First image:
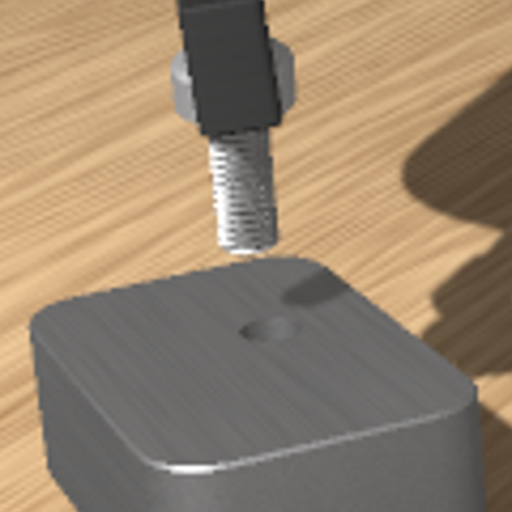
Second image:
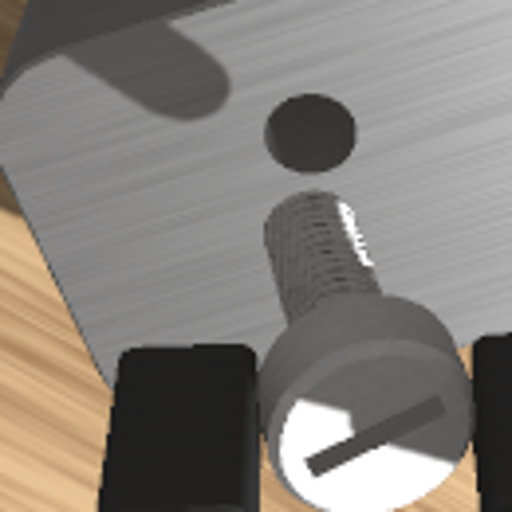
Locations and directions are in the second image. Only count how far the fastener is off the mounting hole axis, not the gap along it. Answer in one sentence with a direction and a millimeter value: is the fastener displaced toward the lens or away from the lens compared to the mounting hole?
It is displaced 1.7 mm away from the lens.
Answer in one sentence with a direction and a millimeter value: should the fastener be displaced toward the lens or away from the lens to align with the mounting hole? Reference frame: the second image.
It should be displaced 1.7 mm toward the lens.
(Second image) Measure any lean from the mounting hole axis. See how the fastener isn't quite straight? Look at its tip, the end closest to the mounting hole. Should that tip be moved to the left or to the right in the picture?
Right
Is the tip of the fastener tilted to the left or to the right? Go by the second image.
The tip is tilted to the left.
